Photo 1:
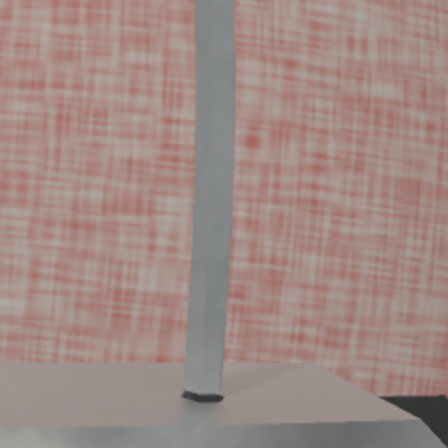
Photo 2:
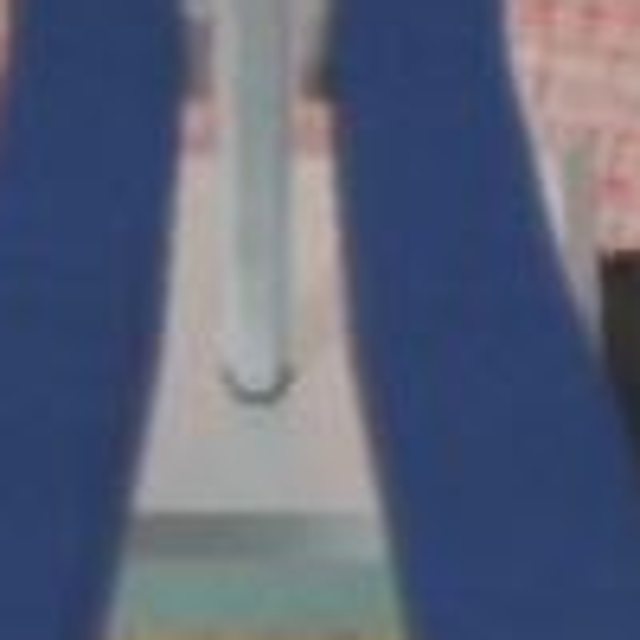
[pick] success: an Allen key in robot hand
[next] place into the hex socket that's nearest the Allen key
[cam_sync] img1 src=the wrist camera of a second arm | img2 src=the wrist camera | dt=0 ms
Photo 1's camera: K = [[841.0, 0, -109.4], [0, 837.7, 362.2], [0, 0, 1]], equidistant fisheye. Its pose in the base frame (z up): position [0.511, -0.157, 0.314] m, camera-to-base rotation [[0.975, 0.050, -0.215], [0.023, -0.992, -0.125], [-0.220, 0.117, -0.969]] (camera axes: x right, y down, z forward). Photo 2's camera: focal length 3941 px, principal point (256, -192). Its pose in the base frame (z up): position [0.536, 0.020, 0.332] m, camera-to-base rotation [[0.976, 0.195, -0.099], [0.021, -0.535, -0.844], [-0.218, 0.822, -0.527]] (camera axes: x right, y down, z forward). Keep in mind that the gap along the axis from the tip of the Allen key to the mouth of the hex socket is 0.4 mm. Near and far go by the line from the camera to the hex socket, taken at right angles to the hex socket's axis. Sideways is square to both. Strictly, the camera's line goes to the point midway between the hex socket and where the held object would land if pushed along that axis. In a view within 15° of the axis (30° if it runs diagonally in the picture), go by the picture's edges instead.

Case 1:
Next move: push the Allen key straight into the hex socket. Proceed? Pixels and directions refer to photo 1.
Yes. It's lined up and straight, so guide it straight in.
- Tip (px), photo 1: (201, 391)
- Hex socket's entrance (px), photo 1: (202, 396)
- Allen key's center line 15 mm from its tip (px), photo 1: (213, 198)
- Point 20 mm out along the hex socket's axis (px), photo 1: (216, 137)
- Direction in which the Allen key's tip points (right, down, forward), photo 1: [0.00, 0.98, 0.22]
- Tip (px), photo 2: (255, 367)
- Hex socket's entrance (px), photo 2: (257, 372)
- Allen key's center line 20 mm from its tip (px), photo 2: (255, 229)
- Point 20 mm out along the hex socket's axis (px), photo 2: (257, 236)
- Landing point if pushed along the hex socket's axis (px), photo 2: (255, 369)
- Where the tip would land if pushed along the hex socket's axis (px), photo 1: (201, 396)
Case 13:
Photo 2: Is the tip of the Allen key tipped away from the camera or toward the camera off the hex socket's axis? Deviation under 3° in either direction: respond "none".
none
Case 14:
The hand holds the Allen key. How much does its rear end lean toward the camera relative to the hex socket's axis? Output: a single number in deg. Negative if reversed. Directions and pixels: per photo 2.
0
